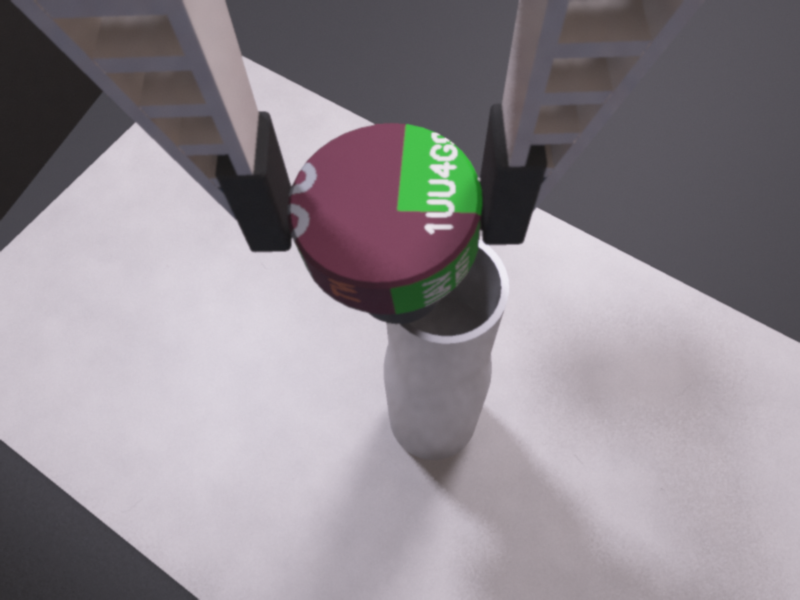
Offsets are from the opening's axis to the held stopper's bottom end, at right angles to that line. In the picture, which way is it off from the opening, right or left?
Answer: left
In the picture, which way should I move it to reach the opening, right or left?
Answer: right
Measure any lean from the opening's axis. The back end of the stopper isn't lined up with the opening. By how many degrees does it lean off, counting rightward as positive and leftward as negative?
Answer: -4°
